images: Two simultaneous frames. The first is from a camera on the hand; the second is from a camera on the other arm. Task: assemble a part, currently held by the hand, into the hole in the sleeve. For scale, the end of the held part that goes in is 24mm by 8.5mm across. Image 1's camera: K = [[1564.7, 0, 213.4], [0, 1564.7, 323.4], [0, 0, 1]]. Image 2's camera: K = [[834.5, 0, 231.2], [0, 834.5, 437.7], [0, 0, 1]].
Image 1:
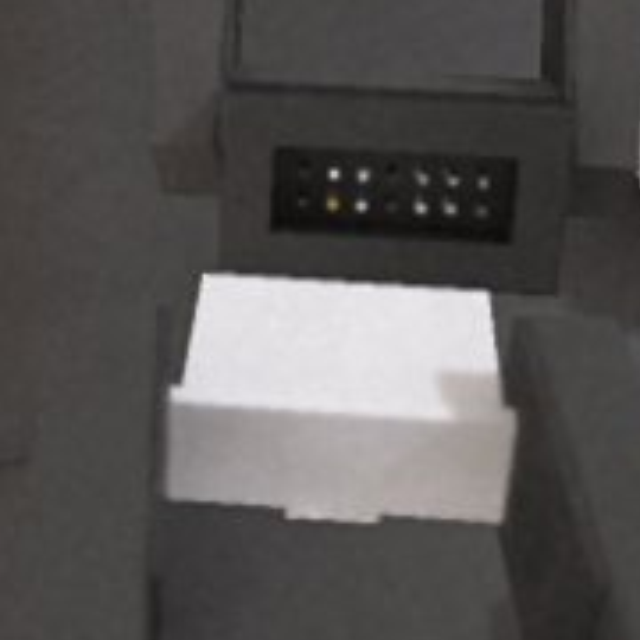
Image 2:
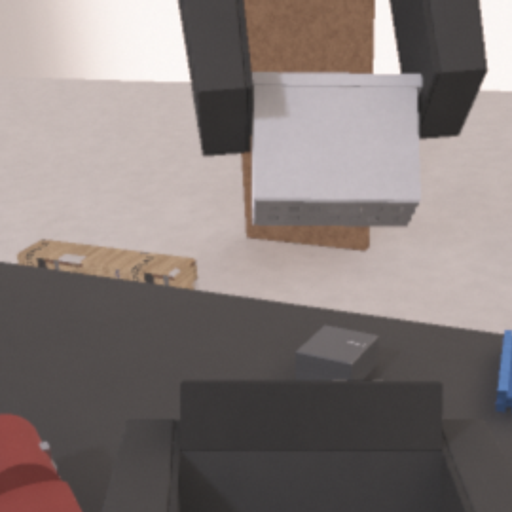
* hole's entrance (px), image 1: (393,195)
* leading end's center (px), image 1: (341,324)
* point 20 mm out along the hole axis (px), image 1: (402,239)
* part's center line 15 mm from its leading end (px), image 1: (338,423)
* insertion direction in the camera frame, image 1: [0.07, -0.27, 0.96]
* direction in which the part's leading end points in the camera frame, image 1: [0.09, -0.51, 0.86]
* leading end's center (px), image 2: (334,214)
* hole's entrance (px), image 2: (304,380)
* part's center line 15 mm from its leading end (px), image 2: (332,122)
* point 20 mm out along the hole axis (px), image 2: (305,238)
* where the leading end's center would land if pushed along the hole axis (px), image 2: (332,380)
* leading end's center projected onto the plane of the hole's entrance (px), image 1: (339,258)
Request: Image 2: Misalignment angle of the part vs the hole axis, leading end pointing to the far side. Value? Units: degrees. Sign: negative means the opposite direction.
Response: -14.9
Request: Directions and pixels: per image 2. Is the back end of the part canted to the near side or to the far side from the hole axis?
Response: far side
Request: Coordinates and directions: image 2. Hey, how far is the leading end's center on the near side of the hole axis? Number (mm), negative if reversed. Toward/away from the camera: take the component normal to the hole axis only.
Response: -7.3
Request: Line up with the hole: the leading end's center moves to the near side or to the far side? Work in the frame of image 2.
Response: near side
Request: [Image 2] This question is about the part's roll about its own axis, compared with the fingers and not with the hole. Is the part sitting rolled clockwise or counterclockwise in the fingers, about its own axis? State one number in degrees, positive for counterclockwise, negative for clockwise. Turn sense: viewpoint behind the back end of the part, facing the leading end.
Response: 0.7
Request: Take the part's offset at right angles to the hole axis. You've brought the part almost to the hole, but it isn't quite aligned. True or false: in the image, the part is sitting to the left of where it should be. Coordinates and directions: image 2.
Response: False
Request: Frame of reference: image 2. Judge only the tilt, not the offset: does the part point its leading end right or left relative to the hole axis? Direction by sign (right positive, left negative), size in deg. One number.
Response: 1.3
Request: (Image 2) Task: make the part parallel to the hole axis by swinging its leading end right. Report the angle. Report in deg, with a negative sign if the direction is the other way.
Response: -1.3
